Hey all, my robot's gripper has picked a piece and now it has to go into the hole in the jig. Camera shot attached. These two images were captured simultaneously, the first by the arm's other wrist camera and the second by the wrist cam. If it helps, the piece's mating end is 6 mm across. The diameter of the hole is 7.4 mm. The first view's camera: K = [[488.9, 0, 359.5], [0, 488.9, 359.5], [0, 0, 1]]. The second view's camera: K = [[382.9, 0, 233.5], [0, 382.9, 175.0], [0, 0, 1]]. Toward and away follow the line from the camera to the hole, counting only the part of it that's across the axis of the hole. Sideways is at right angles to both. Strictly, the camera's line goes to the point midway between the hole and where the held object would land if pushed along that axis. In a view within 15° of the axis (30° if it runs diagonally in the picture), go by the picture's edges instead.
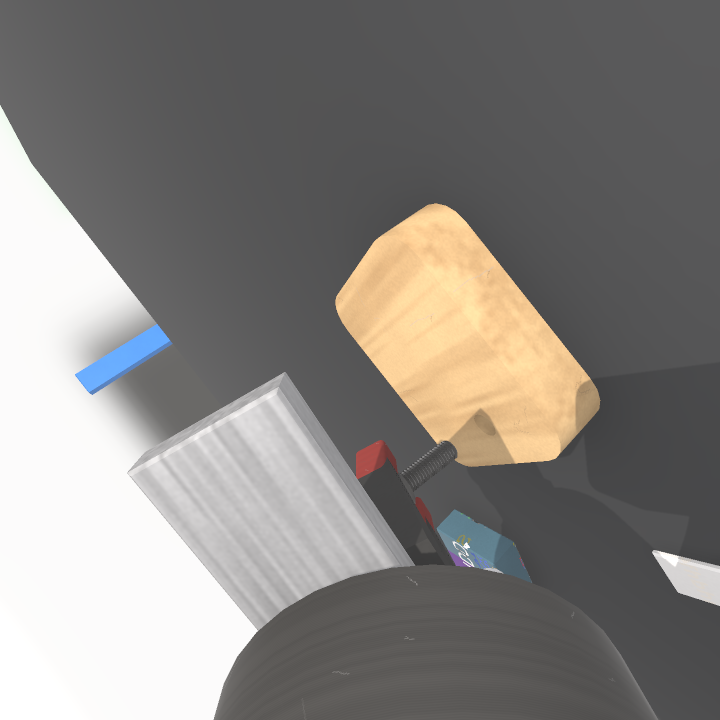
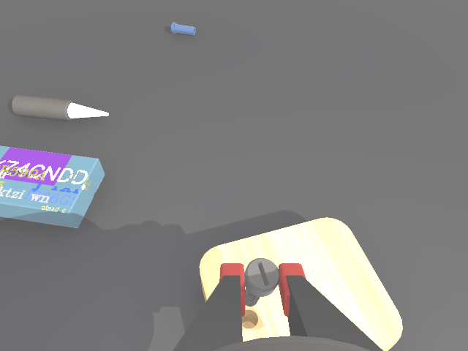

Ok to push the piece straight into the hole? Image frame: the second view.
No. Swing the piece's rear end 9 degrees to the left and 2 degrees further from the camera, pivoting on its tip. Move the piece 3.4 mm nearer to the camera. Then slide it straight in.
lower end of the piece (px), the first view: [450, 449]
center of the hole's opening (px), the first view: [484, 425]
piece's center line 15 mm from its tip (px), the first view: [410, 479]
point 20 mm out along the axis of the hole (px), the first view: [436, 472]
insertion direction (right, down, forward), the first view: [0.73, -0.57, 0.38]
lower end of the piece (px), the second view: [249, 299]
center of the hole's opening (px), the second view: [248, 319]
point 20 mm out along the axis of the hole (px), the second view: [250, 298]
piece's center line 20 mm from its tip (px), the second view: [260, 278]
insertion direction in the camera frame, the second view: [0.00, 0.64, 0.77]
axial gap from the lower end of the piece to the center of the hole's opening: 11.4 mm
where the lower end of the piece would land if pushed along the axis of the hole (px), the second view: [248, 310]
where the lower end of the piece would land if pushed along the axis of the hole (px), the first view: [476, 423]
